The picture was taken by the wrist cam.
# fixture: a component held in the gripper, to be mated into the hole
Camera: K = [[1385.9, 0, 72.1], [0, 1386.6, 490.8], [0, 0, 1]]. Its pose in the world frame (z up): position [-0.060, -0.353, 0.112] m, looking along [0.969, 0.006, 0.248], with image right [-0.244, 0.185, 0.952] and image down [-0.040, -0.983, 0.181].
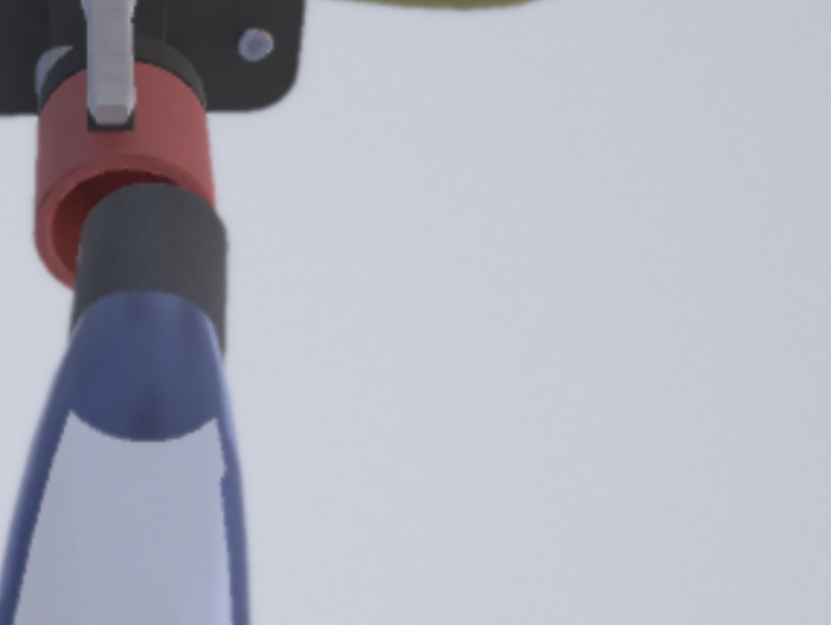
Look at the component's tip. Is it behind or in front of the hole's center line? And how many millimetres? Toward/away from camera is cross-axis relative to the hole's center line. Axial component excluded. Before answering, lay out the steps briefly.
Tip at [154, 238], hole at [125, 235]
Gap along the axis ≈ 9.0 mm
Pushed straight in, it lands at [151, 182]
Its miss has a component of 51.6 px toward the viewer
Scale that way ≈ 8.22 px/mm
Offset = 51.6 / 8.22 = 6.3 mm
So: 6.3 mm in front

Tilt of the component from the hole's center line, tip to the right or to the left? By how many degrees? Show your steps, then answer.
Tip at [154, 238]
30 mm back along its center line: [135, 488]
If it were straight, that would be at [167, 473]
The difference has a component of 33.4 px to the left
At about 12.54 px/mm, that's 33.4 / 12.54 = 2.7 mm
Its tail end leans asin(2.7 / 30) = 5° that way, so its tip points to the right
So: 5 degrees right

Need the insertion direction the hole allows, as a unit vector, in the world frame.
[0.68, 0.73, 0.04]

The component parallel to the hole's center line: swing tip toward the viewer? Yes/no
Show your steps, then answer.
If it were straight, the component would be seen about 38° from end-on
It's seen about 41° from end-on
Its tail end leans 41 - 38 = 3° away from the viewer, so its tip points toward the viewer
So: no

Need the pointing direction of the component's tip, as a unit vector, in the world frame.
[0.61, 0.79, 0.10]

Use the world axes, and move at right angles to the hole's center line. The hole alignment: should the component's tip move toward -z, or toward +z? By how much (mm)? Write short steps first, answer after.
Move to the right ≈ -2.8 mm, along [-0.30, 0.23, 0.93]
Move away from the viewer ≈ 6.3 mm, along [0.67, -0.64, 0.37]
z: -2.8 × 0.93 + 6.3 × 0.37 = -0.3 mm
So: 0.3 mm -z

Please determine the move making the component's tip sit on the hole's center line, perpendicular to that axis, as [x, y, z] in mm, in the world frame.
[5.0, -4.7, -0.3]
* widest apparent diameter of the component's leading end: 140 px
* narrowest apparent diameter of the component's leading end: 107 px
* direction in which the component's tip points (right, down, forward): [0.09, -0.78, 0.62]
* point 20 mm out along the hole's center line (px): [129, 369]
